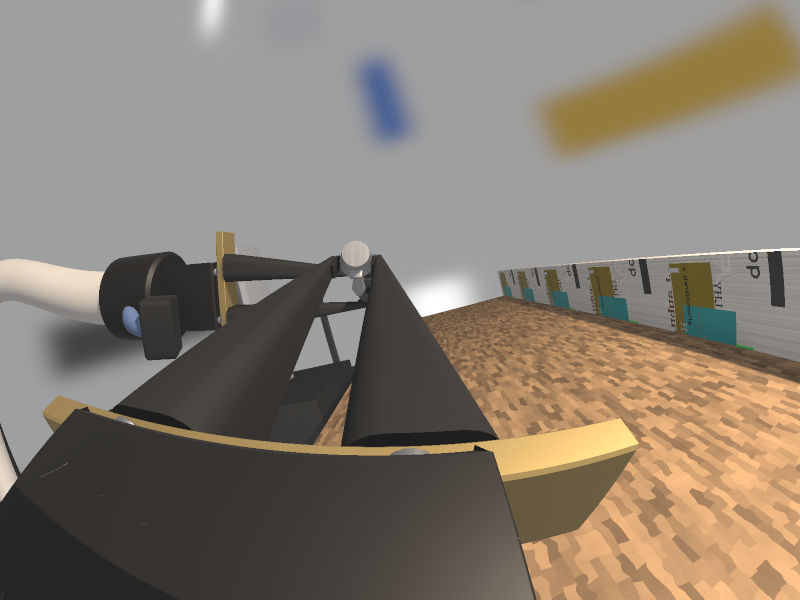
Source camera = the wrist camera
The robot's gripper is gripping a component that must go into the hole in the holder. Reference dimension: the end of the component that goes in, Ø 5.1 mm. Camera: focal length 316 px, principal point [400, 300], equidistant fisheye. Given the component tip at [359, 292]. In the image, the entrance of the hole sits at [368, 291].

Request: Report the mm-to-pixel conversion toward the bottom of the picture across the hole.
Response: 1.5
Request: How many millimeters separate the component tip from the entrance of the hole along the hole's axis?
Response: Can't tell exactly when looking along the axis: about 8 to 30 mm. A look from the side would settle it.
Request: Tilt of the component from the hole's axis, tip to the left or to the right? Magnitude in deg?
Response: 3° left
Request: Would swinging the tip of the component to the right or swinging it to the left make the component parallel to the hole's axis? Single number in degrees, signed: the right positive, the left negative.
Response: 3
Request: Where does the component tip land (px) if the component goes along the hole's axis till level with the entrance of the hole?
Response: [360, 290]
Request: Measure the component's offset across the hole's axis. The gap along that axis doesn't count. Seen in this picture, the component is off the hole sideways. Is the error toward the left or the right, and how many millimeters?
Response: Toward the left, 5.4 mm
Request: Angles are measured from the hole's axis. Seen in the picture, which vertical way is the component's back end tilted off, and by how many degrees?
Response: Up, 20°
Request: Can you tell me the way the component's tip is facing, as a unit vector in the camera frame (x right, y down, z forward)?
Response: [-0.10, 0.22, 0.97]
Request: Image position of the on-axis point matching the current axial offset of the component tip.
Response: [368, 292]
